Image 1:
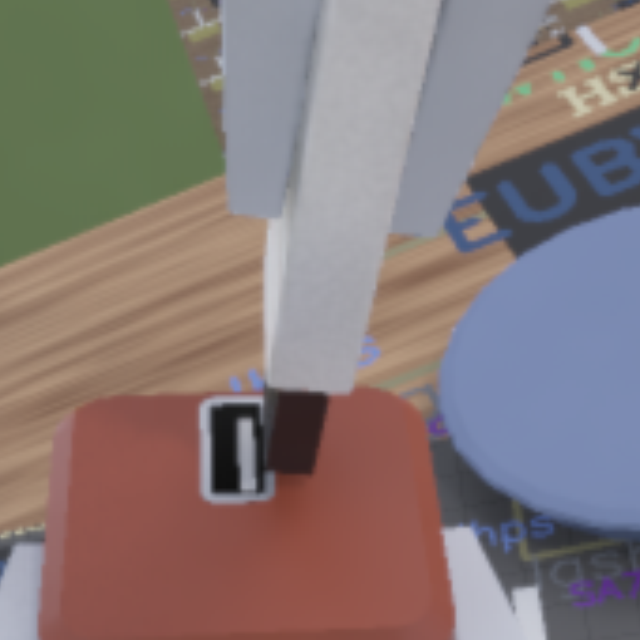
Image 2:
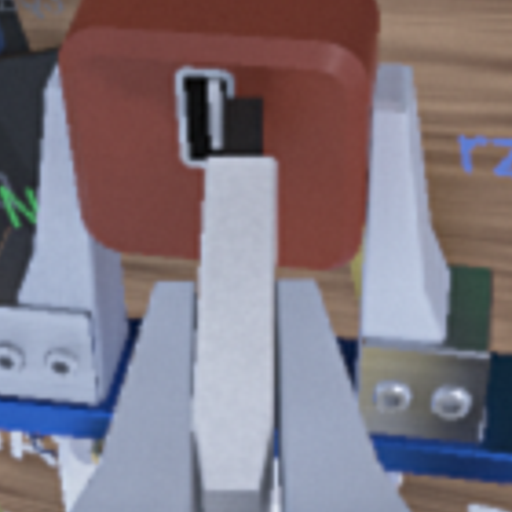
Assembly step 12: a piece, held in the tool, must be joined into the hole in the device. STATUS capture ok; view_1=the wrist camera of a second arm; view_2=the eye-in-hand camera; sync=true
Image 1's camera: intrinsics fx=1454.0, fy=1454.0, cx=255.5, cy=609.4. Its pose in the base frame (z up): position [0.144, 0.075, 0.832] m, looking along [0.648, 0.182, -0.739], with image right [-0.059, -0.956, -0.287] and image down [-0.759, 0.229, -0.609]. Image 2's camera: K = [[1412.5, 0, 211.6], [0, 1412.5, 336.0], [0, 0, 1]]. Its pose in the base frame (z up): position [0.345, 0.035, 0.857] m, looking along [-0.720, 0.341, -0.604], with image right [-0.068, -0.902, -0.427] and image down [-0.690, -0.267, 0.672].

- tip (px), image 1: (287, 428)
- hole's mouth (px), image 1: (236, 448)
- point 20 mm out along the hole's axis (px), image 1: (229, 272)
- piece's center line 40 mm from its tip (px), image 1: (360, 30)
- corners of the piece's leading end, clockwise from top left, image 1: (262, 382), (308, 385), (313, 477), (264, 474)
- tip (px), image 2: (244, 136)
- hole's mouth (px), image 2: (207, 119)
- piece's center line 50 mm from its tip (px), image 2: (233, 498)
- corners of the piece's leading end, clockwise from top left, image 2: (223, 95), (263, 95), (263, 175), (225, 175)
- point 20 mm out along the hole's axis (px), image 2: (174, 235)
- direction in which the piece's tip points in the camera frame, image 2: [0.04, -0.75, 0.66]
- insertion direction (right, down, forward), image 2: [0.17, -0.72, 0.67]
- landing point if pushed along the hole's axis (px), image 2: (247, 124)
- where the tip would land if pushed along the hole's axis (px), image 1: (287, 447)
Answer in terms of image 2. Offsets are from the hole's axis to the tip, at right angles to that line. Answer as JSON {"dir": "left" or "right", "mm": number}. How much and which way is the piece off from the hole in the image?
{"dir": "right", "mm": 4.6}
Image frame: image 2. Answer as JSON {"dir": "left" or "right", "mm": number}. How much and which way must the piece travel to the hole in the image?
{"dir": "left", "mm": 4.6}
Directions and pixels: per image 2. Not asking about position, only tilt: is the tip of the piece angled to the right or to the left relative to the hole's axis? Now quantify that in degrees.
left, 8°
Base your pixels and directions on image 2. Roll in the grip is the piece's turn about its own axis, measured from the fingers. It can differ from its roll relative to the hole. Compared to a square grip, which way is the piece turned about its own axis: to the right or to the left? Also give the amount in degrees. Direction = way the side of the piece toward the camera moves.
0°
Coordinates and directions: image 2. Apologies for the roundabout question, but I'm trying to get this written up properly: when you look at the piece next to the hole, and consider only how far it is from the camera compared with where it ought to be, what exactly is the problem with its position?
It's too close to the camera
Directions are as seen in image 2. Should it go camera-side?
No.
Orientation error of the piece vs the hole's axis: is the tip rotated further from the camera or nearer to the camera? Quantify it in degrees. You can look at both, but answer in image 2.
nearer, 1°
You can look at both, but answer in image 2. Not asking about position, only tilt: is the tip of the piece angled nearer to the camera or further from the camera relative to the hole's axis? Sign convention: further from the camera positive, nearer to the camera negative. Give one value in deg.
-1
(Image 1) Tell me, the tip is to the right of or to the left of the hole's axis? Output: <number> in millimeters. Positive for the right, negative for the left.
4.7
